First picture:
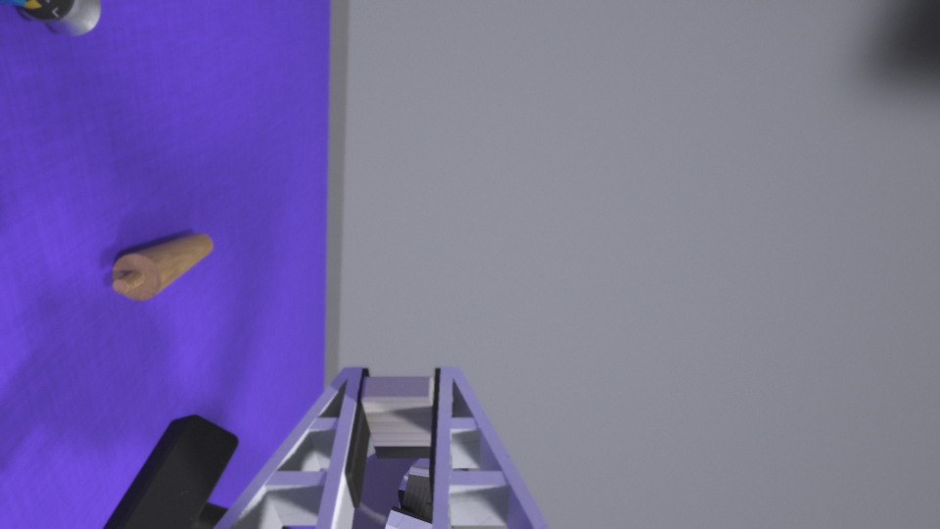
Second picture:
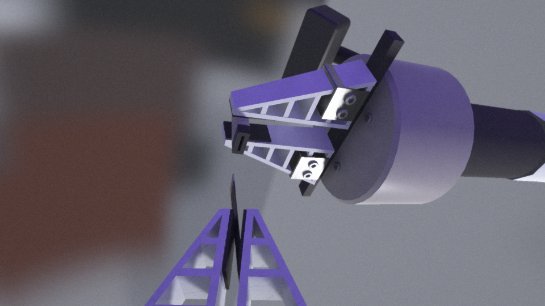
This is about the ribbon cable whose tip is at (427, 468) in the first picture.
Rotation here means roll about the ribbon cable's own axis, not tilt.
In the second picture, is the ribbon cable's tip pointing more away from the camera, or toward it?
Away

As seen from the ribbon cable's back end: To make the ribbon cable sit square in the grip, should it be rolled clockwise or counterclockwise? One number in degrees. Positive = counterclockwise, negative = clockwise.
11
